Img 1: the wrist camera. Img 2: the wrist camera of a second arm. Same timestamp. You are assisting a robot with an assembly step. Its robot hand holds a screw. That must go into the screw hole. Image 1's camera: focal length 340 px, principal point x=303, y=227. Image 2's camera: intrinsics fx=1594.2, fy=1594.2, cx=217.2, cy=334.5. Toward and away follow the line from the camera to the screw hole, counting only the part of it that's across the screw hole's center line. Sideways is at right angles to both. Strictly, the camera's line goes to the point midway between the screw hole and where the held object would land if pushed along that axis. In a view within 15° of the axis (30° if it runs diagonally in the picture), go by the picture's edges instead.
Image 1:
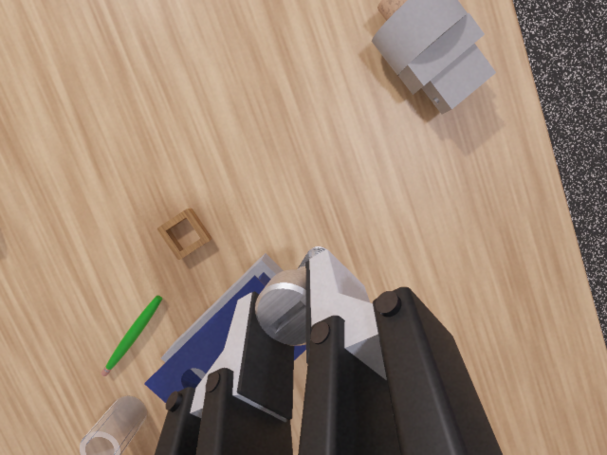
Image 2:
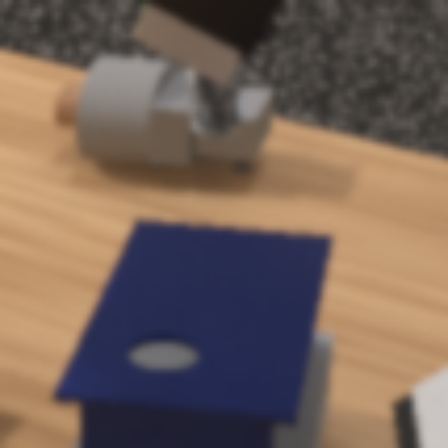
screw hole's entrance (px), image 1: x=194, y=380
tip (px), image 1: x=319, y=258
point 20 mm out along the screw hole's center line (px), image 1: x=176, y=412
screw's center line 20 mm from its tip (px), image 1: x=305, y=283
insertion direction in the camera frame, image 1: [0.01, -0.13, 0.99]
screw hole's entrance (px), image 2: x=163, y=351
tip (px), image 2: x=217, y=122
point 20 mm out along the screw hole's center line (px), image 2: x=165, y=236
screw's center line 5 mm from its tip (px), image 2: x=215, y=102
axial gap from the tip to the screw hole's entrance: 10.7 mm
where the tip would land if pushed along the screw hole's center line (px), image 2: x=215, y=173
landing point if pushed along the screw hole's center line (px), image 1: x=318, y=252

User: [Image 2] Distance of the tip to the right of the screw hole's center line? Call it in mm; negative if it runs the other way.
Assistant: 8.4

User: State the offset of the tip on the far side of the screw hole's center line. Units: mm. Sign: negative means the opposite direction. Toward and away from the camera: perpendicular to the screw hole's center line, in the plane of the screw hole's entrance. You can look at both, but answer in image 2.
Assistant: 74.8

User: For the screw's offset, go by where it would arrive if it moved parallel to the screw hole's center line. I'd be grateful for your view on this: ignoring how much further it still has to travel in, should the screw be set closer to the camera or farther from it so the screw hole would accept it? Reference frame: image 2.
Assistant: closer

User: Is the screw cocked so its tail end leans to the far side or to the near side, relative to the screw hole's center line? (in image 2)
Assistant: near side

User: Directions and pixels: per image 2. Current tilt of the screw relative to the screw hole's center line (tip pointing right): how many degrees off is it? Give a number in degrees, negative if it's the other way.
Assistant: 5

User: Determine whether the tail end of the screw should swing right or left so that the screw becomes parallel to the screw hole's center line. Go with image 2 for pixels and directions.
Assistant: right
